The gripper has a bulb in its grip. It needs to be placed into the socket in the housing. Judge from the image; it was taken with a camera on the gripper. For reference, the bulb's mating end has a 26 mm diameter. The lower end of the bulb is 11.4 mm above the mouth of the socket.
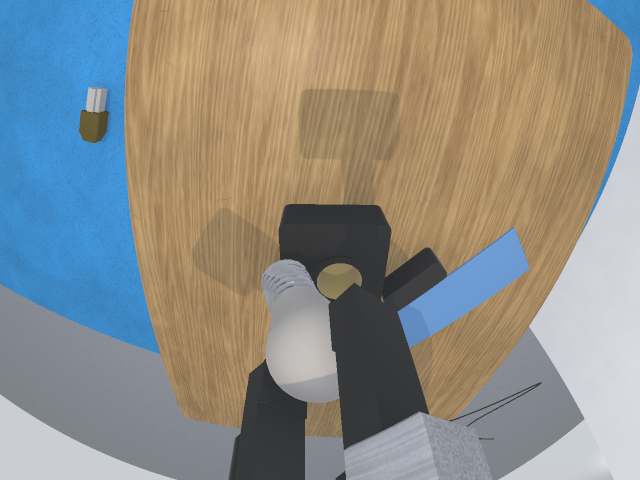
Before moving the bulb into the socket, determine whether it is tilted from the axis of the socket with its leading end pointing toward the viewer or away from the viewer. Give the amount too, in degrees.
0 deg

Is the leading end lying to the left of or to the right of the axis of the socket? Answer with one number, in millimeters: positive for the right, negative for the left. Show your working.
Leading end at (284, 278), socket at (339, 282)
Gap along the axis ≈ 11.4 mm
Pushed straight in, it lands at (285, 266)
Its miss has a component of 54.0 px to the left
Scale that way ≈ 1.74 px/mm
Offset = 54.0 / 1.74 = 31.0 mm
So: -31.0

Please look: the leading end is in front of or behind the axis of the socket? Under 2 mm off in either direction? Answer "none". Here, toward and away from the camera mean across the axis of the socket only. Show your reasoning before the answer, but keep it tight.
Leading end at (284, 278), socket at (339, 282)
Gap along the axis ≈ 11.4 mm
Pushed straight in, it lands at (285, 266)
Its miss has a component of 14.8 px toward the viewer
Scale that way ≈ 1.41 px/mm
Offset = 14.8 / 1.41 = 10.5 mm
So: In front

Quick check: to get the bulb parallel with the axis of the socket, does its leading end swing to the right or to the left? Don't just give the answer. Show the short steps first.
Leading end at (284, 278)
50 mm back along its center line: (314, 346)
If it were straight, that would be at (274, 350)
The difference has a component of 40.3 px to the right
At about 2.44 px/mm, that's 40.3 / 2.44 = 16.5 mm
Its rear end leans asin(16.5 / 50) = 19° that way, so its leading end points to the left
So: Right

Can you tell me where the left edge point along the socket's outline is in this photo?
(316, 282)

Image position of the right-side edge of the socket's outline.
(361, 282)

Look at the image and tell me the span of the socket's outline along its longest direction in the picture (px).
45 px

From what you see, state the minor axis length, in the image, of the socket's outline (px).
36 px

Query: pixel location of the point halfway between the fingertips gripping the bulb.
(316, 345)

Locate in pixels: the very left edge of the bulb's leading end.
(262, 282)

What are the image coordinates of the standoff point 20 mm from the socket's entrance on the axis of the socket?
(341, 304)

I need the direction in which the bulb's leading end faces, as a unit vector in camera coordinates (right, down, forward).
[-0.34, -0.46, 0.82]
